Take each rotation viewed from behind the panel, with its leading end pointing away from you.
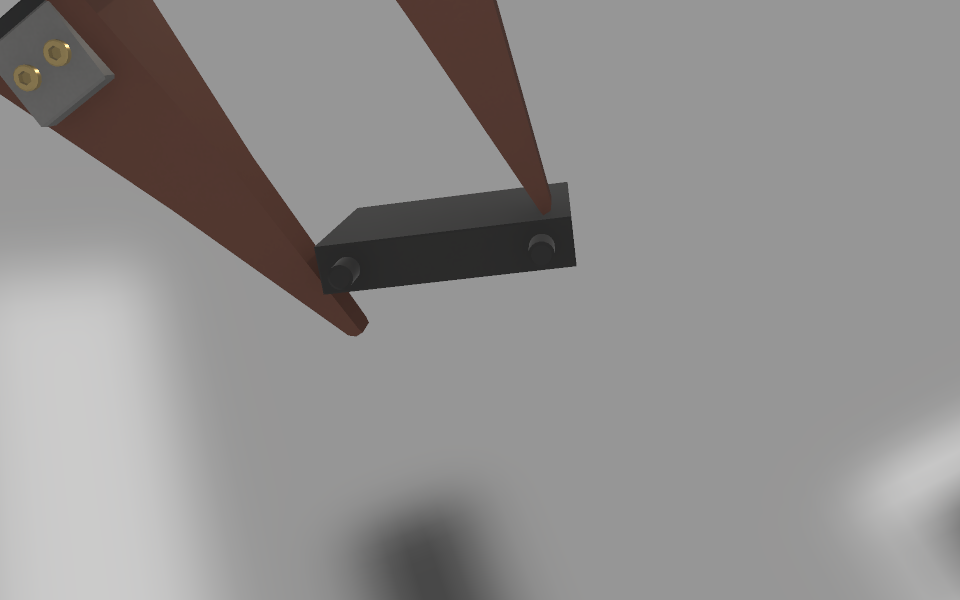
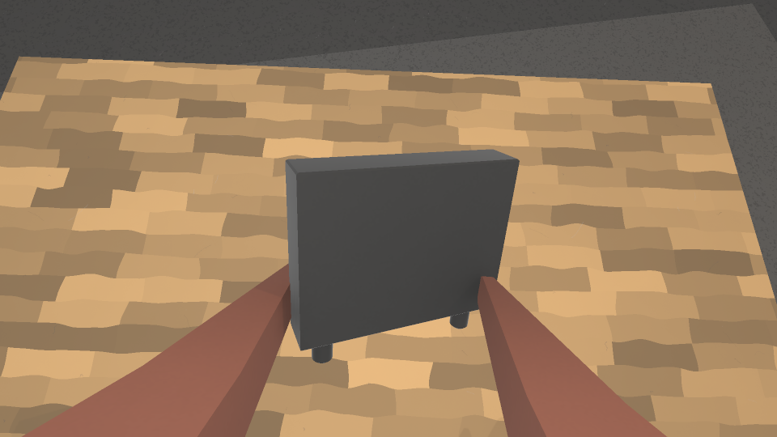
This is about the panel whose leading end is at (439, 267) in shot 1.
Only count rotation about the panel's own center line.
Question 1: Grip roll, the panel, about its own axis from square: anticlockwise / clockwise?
Anticlockwise

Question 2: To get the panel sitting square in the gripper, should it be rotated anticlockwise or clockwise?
Clockwise

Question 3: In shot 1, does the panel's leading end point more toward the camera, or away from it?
Toward

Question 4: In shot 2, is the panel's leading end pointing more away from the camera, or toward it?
Away
